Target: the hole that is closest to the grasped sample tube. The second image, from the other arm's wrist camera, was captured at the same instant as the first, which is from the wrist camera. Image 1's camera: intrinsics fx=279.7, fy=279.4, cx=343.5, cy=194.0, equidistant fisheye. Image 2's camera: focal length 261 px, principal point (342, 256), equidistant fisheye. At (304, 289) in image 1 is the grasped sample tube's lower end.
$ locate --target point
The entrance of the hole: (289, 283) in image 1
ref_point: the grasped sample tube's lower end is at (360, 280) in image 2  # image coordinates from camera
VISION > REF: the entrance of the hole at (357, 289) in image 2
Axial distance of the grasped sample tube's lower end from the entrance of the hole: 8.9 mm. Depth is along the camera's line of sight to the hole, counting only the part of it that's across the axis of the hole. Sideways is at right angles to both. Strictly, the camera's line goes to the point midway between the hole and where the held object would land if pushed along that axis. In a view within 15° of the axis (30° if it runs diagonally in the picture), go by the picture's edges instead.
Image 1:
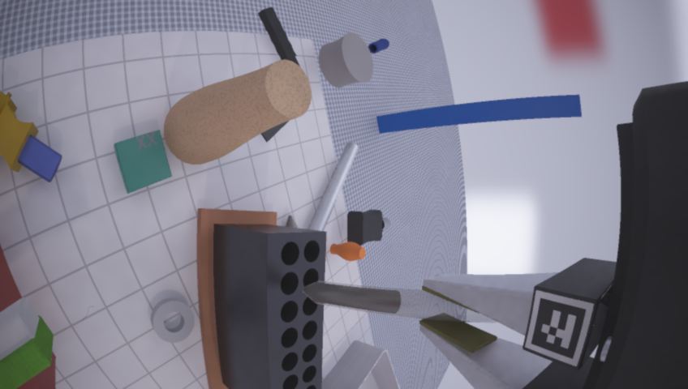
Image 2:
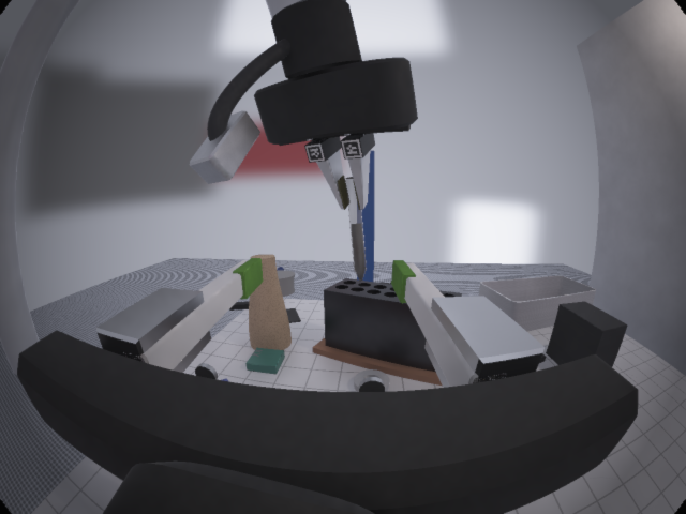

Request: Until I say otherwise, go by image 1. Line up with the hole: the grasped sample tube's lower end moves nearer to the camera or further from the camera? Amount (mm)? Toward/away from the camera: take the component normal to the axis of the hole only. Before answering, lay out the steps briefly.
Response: Image 1: tip at (304, 289), hole at (289, 283)
Image 2: tip at (360, 280), hole at (357, 289)
Let g be the gap along the axis, d the offset away from image 1's camera, and s the offset downward in image 1
s ≈ 0.9 mm
In image 1 it looks 9.0 mm out along the axis: 0.7 g + 0.72 d = 9.0
In image 2 it looks 9.1 mm out along the axis: 0.95 g + 0.21 d - 0.24 s = 9.1
Solving: g = 9.0 mm, d = 3.8 mm
Final answer: 3.8 mm nearer
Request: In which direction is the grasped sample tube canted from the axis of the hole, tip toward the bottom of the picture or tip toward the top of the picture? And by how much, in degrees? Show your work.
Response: Tip at (304, 289)
50 mm back along its center line: (380, 300)
If it were straight, that would be at (379, 311)
The difference has a component of 10.5 px toward the top of the picture
At about 2.08 px/mm, that's 10.5 / 2.08 = 5.0 mm
Its back end leans asin(5.0 / 50) = 6° that way, so its tip points toward the bottom of the picture
Final answer: 6 degrees down
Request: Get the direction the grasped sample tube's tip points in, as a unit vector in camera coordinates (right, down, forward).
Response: [-0.80, 0.10, 0.59]
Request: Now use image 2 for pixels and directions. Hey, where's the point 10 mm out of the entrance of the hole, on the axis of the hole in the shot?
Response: (357, 280)
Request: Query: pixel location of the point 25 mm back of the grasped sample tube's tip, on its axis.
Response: (359, 256)
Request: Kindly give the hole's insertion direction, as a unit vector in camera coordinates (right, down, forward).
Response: [0.00, 0.98, 0.20]
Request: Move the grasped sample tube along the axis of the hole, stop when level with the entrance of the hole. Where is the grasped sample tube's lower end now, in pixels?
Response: (360, 288)
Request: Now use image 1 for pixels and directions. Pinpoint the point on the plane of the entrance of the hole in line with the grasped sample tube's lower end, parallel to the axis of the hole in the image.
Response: (293, 286)
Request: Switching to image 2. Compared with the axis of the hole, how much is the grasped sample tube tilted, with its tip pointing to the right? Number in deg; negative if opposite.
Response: 5
